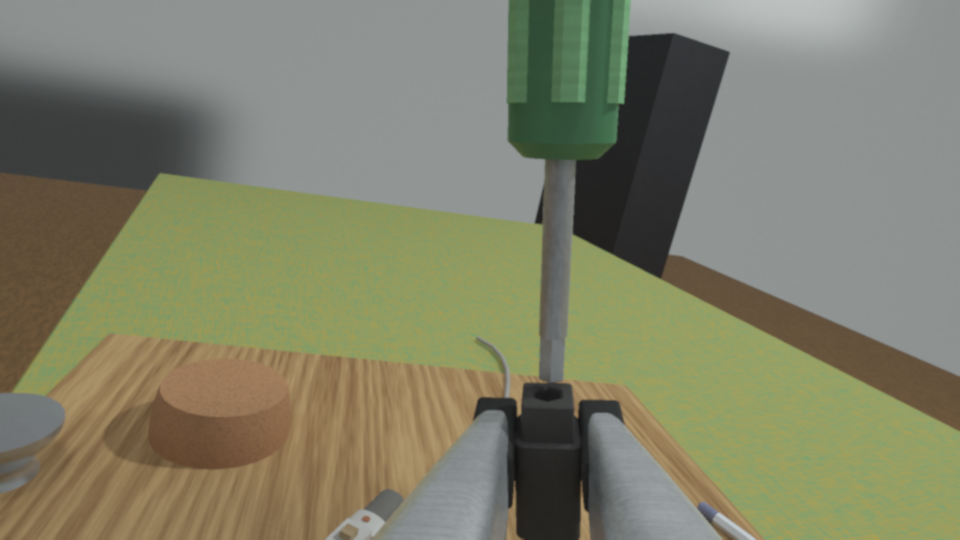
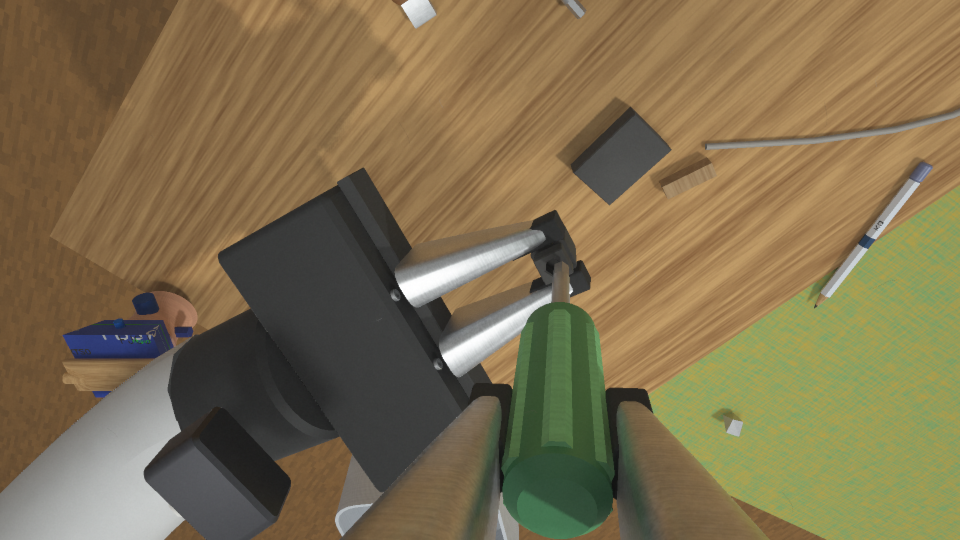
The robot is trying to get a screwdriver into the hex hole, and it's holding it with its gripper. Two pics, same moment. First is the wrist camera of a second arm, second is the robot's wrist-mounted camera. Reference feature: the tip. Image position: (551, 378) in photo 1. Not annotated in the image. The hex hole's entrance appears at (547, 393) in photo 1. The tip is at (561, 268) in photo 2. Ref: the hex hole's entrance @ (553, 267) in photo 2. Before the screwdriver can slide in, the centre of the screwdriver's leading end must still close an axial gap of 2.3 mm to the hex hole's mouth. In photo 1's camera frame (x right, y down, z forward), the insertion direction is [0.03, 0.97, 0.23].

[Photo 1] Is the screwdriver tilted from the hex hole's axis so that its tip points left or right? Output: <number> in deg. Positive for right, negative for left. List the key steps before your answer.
Tip at (551, 378)
50 mm back along its center line: (561, 140)
If it were straight, that would be at (550, 140)
The difference has a component of 10.6 px right
At about 5.19 px/mm, that's 10.6 / 5.19 = 2.0 mm
Its back end leans asin(2.0 / 50) = 2° that way, so its tip points left
Answer: -2
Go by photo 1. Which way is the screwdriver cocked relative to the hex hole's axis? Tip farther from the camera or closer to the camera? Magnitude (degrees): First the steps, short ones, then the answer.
If it were straight, the screwdriver would be seen about 66° from end-on
It's seen about 65° from end-on
Its back end leans 66 - 65 = 1° closer to the camera, so its tip points farther from the camera
Answer: Farther, 1°
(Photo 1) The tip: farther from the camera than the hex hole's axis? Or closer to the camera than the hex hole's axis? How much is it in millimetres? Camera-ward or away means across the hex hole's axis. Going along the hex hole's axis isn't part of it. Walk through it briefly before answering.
Photo 1: tip at (551, 378), hex hole at (547, 393)
Photo 2: tip at (561, 268), hex hole at (553, 267)
Let g be the gap along the axis, d the offset away from photo 1's camera, and s the offset to the right in photo 1
s ≈ 0.8 mm
In photo 1 it looks 3.3 mm out along the axis: 0.9 g + 0.43 d = 3.3
In photo 2 it looks 2.8 mm across the axis (right is positive): 0.88 d + 0.48 s = 2.8
Solving: g = 2.4 mm, d = 2.7 mm
Answer: Farther, 2.7 mm
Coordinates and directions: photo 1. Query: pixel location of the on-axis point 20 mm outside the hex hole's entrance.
(547, 303)
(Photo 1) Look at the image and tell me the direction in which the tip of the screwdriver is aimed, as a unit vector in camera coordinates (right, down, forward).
[-0.01, 0.97, 0.26]
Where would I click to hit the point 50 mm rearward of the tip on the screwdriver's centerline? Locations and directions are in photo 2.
(559, 334)
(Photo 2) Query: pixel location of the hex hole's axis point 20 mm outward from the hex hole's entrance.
(552, 287)
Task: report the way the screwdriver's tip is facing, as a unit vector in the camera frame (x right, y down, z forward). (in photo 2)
[0.14, -0.39, 0.91]
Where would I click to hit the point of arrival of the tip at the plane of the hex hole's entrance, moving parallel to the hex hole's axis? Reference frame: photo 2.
(561, 266)
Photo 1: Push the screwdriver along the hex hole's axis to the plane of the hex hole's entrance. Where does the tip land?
(551, 388)
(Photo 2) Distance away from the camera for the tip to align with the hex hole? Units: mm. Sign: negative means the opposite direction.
0.6
